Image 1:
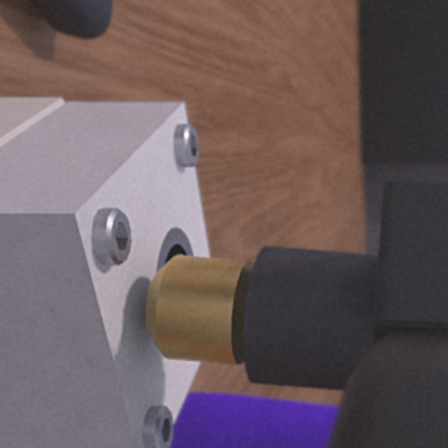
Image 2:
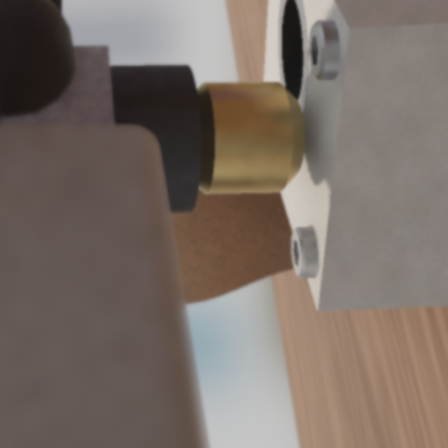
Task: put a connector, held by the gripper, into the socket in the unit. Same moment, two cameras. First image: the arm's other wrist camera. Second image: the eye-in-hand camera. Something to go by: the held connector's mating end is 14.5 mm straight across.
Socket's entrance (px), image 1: [178, 291]
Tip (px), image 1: [159, 305]
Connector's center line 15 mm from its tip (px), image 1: [268, 314]
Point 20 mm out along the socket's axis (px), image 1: [305, 291]
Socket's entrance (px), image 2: [292, 50]
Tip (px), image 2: [293, 136]
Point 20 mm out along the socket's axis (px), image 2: [149, 57]
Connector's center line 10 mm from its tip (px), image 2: [217, 137]
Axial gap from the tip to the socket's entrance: 2.0 mm
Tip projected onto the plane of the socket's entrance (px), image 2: [309, 135]
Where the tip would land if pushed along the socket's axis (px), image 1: [144, 305]
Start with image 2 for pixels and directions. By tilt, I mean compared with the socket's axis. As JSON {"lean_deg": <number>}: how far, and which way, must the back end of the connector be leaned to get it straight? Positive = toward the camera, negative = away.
{"lean_deg": -5}
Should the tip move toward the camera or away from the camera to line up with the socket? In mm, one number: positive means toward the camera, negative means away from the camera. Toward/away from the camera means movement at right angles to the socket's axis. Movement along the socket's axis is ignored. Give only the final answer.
-8.5
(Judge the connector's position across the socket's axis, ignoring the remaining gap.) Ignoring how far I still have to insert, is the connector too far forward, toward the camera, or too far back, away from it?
It's too far forward.
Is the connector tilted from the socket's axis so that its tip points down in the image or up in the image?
Down
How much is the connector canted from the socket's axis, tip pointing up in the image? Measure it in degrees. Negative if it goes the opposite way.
-2
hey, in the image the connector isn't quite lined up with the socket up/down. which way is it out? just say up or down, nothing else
down
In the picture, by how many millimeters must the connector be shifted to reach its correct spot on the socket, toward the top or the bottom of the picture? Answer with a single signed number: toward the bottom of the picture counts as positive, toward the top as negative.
-11.6 mm
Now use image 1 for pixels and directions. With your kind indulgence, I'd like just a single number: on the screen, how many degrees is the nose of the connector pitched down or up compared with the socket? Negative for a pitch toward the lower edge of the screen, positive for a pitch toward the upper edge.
+5°
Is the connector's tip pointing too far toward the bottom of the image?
No
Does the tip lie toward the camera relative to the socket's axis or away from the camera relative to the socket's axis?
Toward
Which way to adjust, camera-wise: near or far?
Far.
